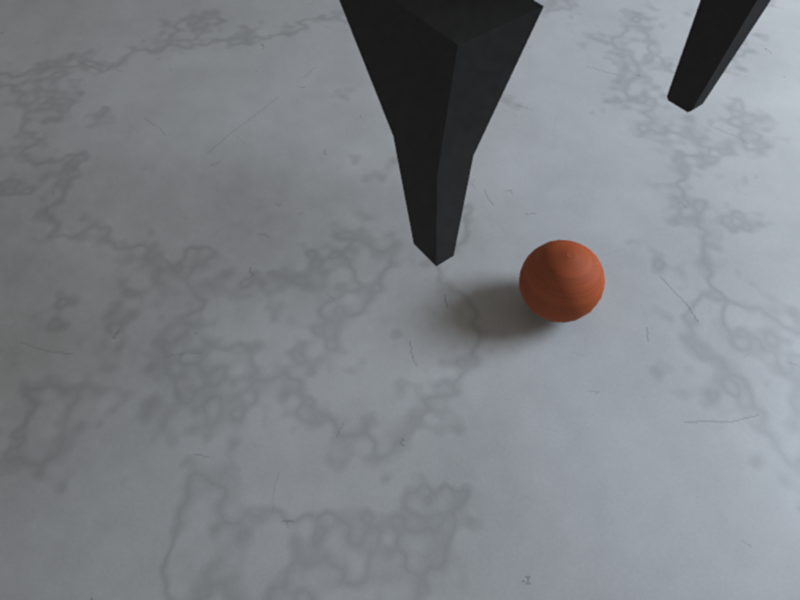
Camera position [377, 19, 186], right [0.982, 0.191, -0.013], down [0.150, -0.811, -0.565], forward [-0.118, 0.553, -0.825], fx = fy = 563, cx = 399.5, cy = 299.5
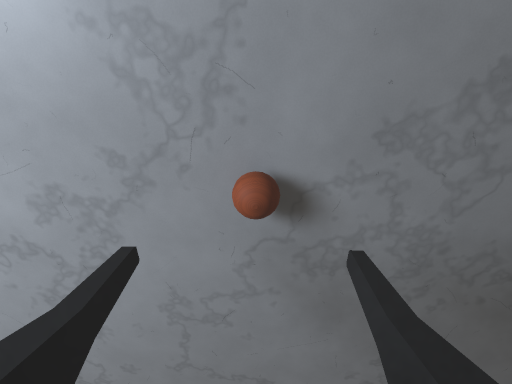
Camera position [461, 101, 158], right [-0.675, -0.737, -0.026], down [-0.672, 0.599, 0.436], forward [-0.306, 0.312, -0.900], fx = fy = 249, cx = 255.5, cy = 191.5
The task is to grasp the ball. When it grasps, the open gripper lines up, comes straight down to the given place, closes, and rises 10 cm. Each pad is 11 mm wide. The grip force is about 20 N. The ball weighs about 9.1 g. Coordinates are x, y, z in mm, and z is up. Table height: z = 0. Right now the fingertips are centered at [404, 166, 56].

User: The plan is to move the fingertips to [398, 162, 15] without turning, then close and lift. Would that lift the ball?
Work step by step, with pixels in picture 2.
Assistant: Open fingertips: [176, 215] and [339, 217]
Their height above the table: 15 mm
Way in: clear.
The fingers overlap it by 11 mm from their tips.
They meet a corner or a slope.
That's too steep for friction to hold.
Answer: No.

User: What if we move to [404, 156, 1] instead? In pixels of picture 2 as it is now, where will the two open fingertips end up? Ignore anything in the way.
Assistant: [181, 194] and [335, 196]

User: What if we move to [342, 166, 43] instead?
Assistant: [226, 296] and [396, 300]

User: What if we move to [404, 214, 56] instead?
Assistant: [89, 295] and [276, 299]

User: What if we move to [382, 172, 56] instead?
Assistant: [164, 282] and [361, 286]
